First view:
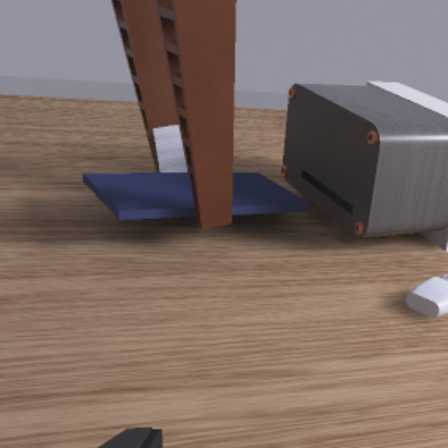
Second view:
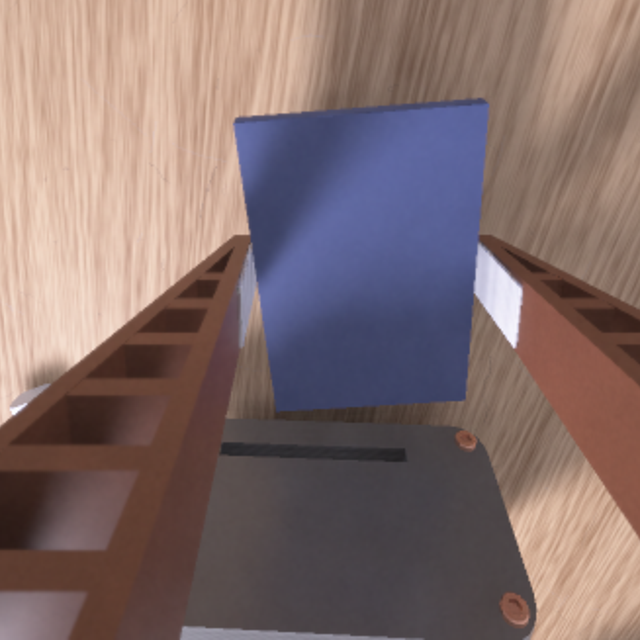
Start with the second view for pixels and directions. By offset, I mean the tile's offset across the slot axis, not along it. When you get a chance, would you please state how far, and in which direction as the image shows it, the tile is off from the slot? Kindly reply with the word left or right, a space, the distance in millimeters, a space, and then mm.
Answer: right 15.5 mm
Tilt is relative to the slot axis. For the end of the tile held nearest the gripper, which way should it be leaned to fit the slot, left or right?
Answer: right
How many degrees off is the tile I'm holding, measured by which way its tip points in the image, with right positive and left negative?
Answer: 3.9°
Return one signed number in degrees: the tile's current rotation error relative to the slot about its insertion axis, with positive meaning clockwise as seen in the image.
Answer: -2.7
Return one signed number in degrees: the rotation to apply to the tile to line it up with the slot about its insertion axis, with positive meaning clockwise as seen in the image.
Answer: 2.7
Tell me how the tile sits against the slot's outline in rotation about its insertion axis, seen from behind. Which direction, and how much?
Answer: Counterclockwise, 2.7 degrees
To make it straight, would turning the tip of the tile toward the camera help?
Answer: Yes
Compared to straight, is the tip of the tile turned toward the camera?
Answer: No
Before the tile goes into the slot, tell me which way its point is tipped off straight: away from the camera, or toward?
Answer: Away
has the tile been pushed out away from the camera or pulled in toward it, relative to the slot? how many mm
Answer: pushed out away from the camera, 5.7 mm
